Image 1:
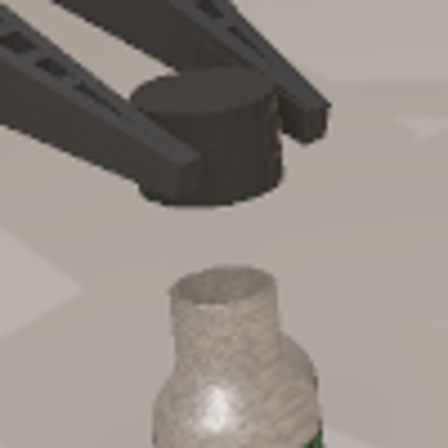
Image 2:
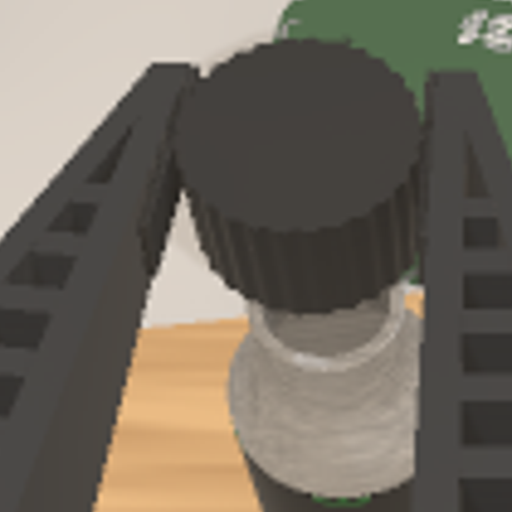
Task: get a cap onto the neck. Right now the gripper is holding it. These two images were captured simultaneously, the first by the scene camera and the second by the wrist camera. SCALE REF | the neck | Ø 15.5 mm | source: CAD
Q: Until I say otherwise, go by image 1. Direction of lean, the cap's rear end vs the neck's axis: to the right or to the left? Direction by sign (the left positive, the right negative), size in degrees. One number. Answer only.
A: 0
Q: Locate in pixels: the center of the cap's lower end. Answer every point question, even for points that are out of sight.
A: [211, 182]
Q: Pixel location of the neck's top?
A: [222, 285]
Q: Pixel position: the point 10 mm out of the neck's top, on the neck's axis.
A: [215, 219]
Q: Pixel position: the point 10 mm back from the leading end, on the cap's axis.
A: [204, 115]
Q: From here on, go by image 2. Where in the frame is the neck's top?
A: [325, 301]
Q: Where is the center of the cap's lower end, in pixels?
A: [311, 218]
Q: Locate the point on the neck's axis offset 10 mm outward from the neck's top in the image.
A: [316, 249]
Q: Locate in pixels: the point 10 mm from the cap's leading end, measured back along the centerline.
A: [301, 155]
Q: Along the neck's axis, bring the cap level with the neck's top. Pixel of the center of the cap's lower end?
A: [325, 301]
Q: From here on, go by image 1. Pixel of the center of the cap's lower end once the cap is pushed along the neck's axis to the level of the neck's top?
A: [222, 285]
